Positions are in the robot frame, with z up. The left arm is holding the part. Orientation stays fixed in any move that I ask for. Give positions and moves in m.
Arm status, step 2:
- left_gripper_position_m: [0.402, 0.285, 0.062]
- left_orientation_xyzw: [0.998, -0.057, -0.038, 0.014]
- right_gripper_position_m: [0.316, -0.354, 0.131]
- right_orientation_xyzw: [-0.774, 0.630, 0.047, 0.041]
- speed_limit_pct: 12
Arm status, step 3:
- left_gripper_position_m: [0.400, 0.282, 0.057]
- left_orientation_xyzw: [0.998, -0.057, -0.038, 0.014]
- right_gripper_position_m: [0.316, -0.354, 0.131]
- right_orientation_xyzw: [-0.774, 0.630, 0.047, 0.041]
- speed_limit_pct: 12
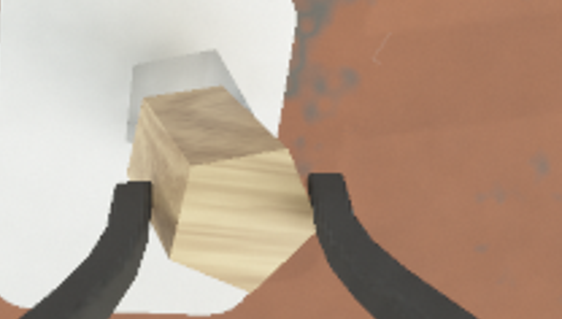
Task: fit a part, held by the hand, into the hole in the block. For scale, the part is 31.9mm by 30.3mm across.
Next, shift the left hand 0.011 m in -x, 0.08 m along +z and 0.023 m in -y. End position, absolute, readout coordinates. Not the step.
[0.389, 0.259, 0.137]
